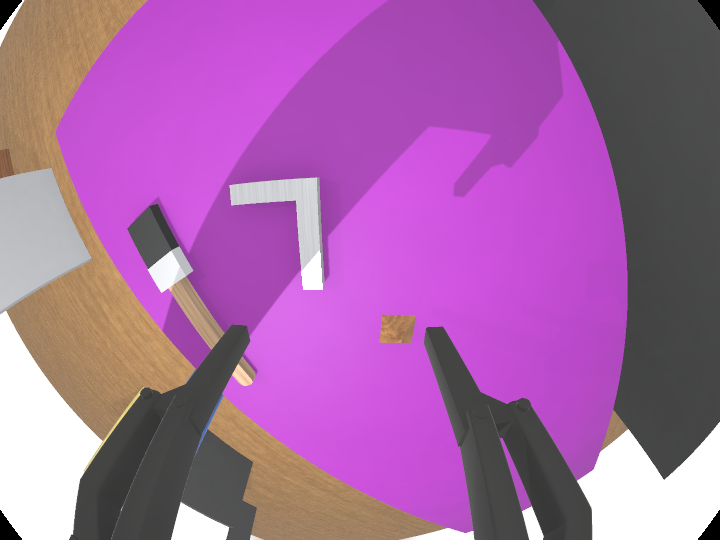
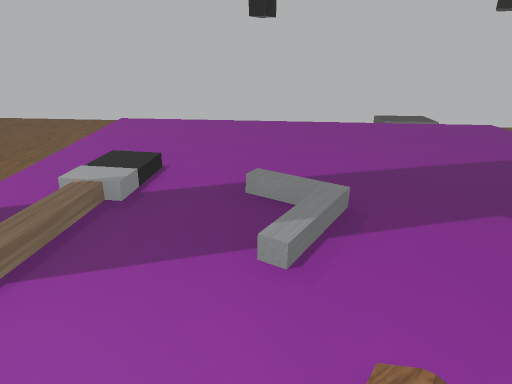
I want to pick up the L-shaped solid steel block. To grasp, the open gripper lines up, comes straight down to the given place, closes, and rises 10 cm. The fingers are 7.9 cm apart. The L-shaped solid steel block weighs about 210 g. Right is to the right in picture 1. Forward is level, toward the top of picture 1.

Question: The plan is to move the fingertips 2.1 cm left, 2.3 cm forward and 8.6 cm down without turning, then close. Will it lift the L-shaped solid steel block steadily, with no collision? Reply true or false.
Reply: false
